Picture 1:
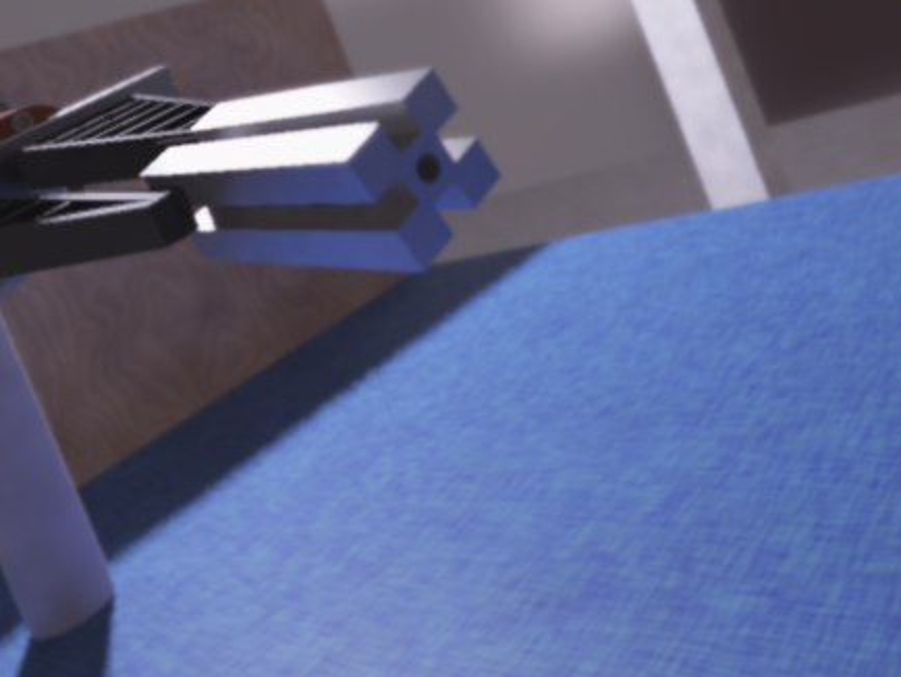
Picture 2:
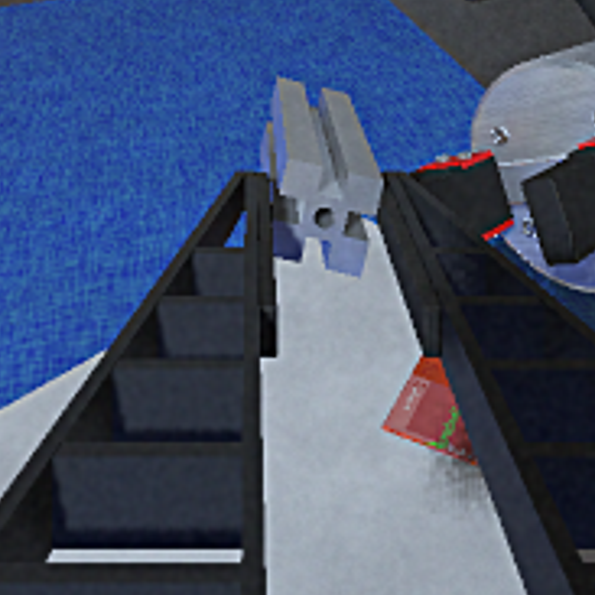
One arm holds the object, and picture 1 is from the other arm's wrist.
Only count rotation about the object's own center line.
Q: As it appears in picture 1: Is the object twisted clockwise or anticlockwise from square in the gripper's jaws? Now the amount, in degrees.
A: Anticlockwise, 13°
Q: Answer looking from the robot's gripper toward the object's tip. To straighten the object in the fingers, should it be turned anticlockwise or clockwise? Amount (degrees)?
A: Anticlockwise, 13°
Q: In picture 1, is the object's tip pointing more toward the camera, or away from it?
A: Toward
